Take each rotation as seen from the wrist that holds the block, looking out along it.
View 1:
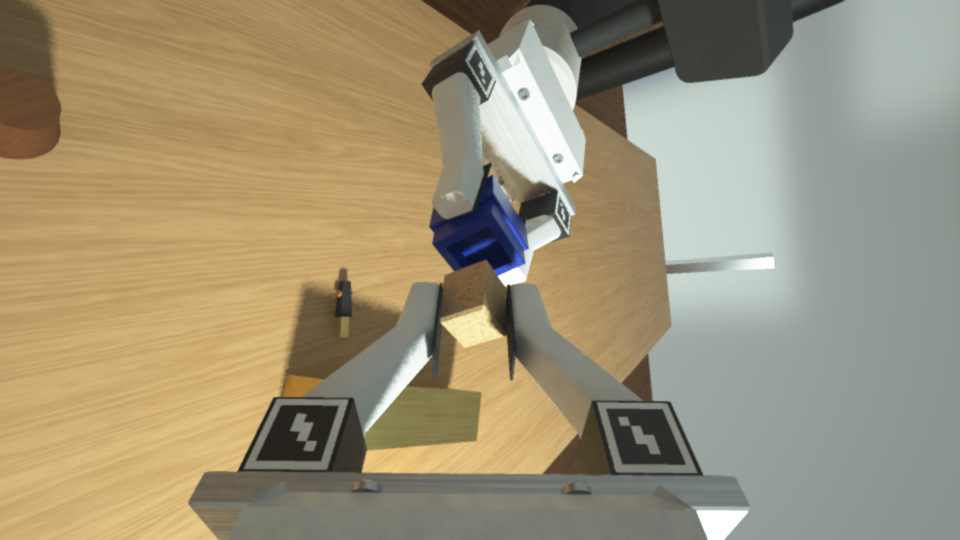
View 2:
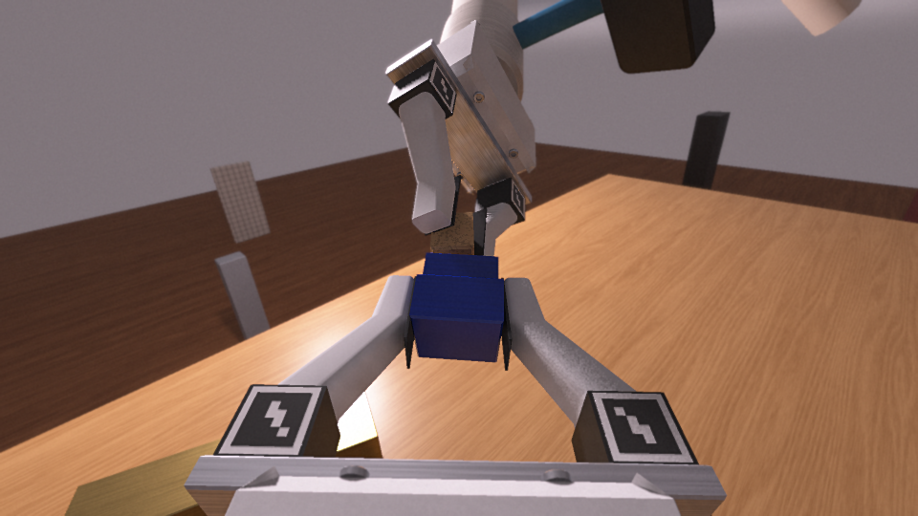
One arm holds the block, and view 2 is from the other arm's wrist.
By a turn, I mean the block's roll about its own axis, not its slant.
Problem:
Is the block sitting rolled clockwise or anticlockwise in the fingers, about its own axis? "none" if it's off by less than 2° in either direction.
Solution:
anticlockwise
